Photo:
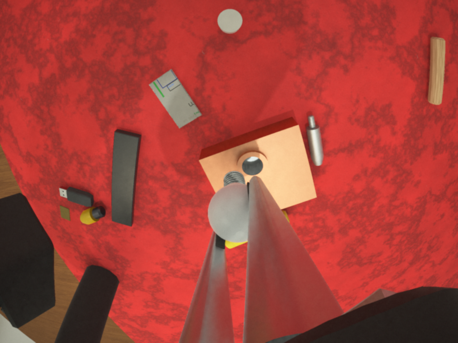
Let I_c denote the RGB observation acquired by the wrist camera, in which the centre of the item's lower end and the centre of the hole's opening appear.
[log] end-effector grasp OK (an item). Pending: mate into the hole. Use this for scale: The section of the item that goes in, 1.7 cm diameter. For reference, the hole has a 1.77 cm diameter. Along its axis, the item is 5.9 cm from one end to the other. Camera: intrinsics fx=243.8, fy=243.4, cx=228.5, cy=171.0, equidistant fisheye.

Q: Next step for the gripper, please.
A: Swing the item's back end 2 degrees left and 3 degrees to the near side, pivoting on its leading end. Move the item 15.9 mm right and 2.6 mm to the near side. Then guide it straight in.
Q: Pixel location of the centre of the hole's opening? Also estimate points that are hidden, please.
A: (252, 166)
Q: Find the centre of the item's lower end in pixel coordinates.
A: (234, 179)
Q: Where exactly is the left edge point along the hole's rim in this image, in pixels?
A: (241, 167)
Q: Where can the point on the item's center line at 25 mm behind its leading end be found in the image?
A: (236, 199)
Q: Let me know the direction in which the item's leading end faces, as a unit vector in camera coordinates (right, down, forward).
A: [-0.04, -0.53, 0.85]
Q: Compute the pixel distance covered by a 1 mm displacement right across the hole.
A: 1.2
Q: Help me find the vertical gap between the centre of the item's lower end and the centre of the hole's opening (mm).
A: 13.1 mm
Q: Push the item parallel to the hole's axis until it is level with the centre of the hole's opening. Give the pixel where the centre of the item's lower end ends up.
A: (233, 171)
